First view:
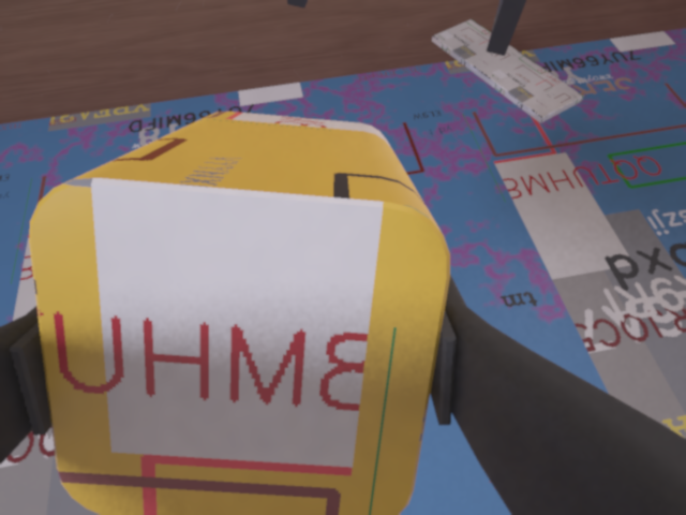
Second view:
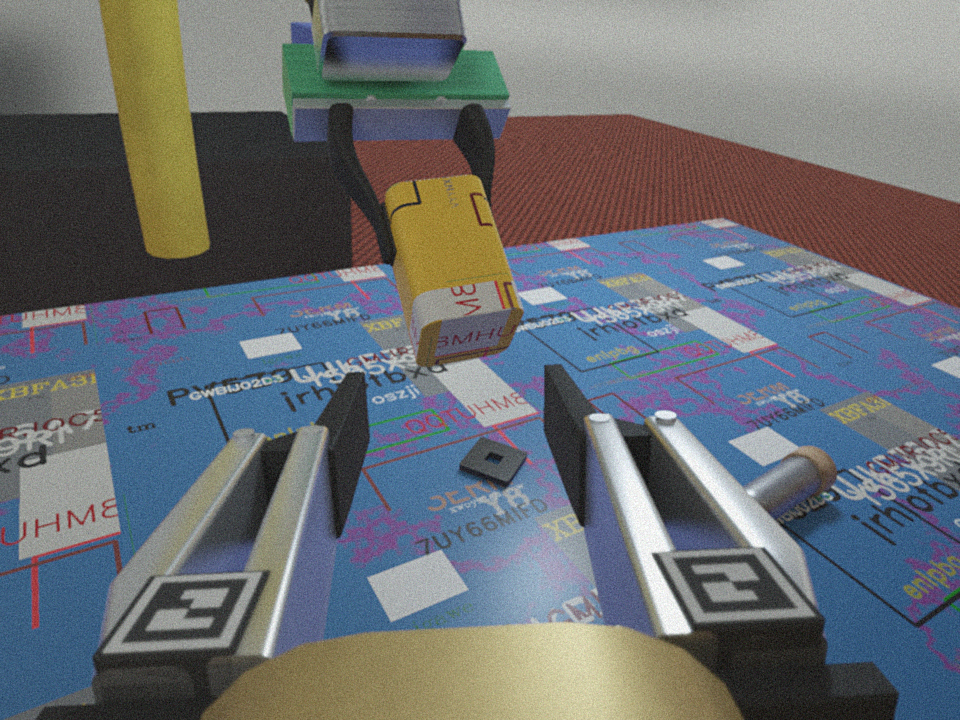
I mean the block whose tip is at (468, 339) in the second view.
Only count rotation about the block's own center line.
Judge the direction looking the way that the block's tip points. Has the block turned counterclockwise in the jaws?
no
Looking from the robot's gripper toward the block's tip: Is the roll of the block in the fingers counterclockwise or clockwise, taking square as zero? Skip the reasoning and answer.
clockwise
